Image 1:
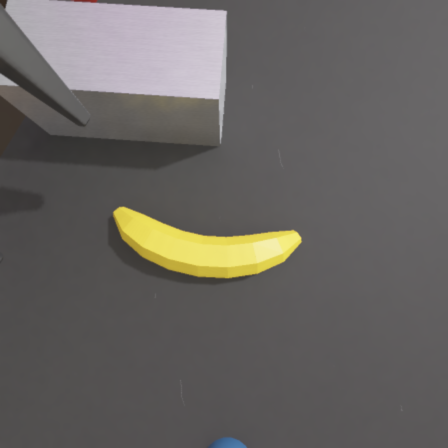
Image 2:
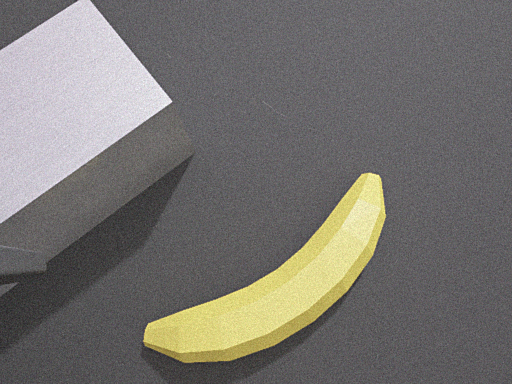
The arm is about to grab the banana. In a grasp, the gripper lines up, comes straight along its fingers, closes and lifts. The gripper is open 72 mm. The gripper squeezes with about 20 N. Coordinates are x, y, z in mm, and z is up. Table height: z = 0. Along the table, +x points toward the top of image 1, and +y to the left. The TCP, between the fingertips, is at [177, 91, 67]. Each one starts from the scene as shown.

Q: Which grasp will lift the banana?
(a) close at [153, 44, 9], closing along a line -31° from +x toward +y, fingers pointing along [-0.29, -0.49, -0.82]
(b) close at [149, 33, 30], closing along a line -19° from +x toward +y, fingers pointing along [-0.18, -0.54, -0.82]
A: (a)

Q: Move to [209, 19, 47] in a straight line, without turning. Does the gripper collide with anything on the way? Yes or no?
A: Yes

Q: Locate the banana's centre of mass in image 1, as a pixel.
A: [202, 247]

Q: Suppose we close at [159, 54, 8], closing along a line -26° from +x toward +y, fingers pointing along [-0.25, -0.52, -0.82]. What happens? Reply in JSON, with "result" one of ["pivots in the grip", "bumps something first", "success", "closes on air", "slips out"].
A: {"result": "success"}

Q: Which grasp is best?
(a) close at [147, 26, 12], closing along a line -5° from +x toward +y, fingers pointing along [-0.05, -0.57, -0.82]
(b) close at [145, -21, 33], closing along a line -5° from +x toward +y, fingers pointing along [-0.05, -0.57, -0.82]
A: (a)

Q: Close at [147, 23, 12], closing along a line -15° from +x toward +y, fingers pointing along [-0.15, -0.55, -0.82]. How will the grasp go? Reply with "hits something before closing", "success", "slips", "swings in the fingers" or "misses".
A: success
